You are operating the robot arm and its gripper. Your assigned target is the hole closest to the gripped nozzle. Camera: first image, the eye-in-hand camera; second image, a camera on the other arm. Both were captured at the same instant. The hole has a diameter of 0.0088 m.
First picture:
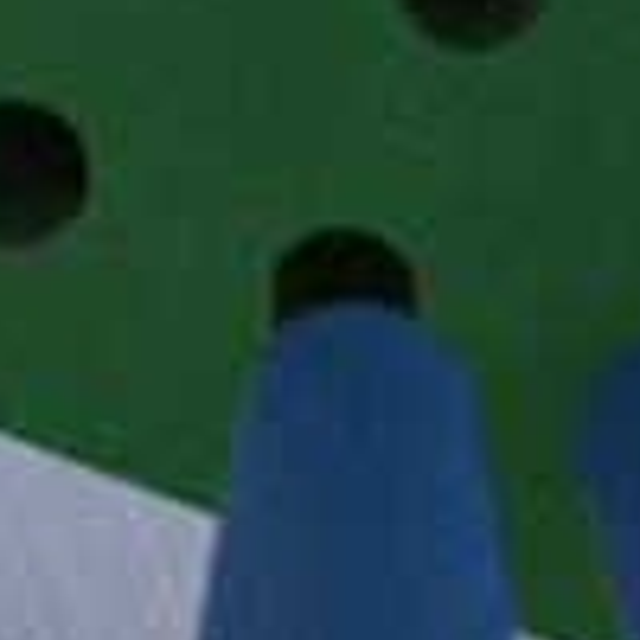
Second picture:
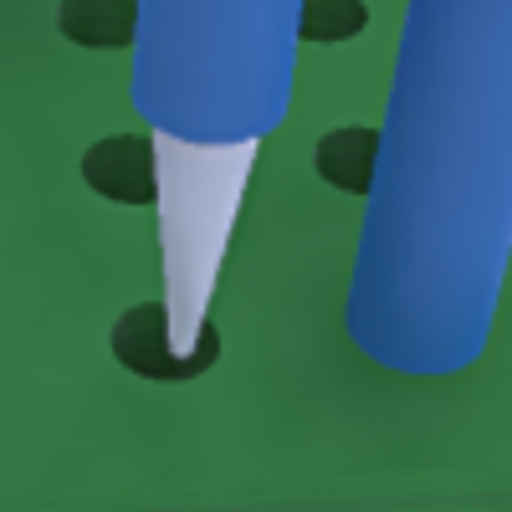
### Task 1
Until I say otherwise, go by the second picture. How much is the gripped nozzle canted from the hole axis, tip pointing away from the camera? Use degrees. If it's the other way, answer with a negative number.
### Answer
-2
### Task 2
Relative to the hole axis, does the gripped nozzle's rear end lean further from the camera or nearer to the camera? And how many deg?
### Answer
Further, 2 degrees
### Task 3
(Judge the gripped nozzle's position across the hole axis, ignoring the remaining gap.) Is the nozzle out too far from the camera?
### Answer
No
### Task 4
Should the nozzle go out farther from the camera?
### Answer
Yes
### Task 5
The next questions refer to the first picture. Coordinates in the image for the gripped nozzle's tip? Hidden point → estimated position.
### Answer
(353, 325)
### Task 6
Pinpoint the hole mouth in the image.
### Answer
(342, 301)
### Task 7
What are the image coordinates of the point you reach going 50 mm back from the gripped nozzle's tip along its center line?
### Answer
(355, 538)
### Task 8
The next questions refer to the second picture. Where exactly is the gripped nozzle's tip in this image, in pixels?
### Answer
(181, 348)
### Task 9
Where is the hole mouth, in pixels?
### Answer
(165, 341)
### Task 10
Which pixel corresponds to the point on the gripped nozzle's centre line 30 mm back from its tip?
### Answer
(214, 50)
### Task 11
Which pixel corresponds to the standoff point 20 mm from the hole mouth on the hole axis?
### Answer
(189, 157)
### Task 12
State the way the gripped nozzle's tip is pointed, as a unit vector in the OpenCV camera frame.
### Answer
[-0.01, 0.73, 0.68]
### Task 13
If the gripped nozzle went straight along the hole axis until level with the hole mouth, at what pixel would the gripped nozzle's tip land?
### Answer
(181, 350)
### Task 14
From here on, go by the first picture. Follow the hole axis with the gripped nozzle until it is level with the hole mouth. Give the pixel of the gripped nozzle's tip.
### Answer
(353, 325)
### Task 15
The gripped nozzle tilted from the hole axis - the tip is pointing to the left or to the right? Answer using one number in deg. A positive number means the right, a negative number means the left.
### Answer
0
